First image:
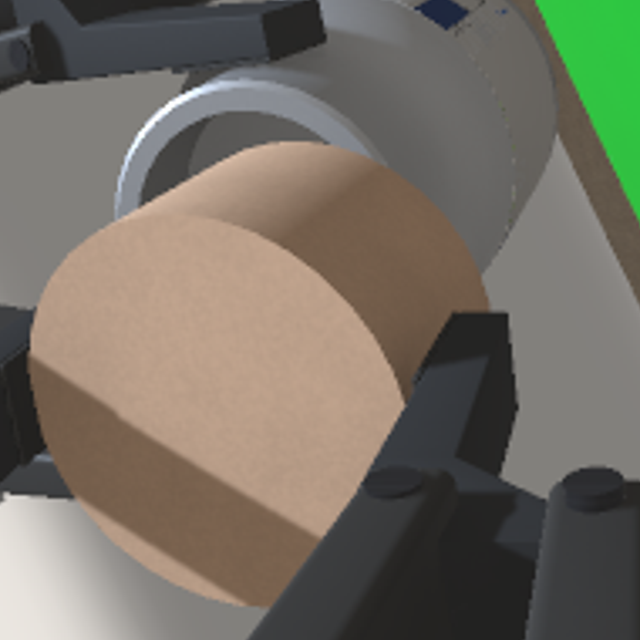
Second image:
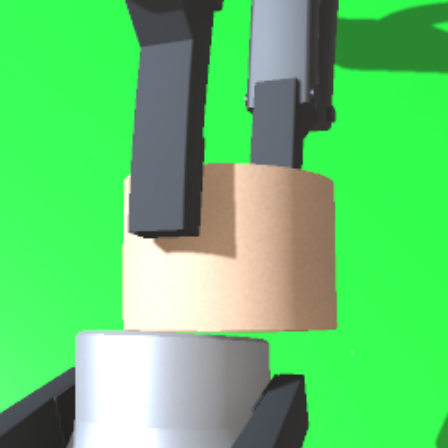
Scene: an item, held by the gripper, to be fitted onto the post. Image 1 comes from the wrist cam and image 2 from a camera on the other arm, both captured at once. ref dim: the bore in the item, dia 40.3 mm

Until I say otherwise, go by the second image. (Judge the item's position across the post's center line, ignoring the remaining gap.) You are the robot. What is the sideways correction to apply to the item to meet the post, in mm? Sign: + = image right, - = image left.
-12 mm
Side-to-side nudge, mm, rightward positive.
-12 mm
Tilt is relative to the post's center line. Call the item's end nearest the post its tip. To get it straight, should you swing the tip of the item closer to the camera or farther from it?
closer
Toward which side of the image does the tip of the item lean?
Right
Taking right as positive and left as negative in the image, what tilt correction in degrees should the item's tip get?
-2°
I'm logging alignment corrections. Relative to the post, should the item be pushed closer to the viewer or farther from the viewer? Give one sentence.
It should be pushed closer to the viewer.
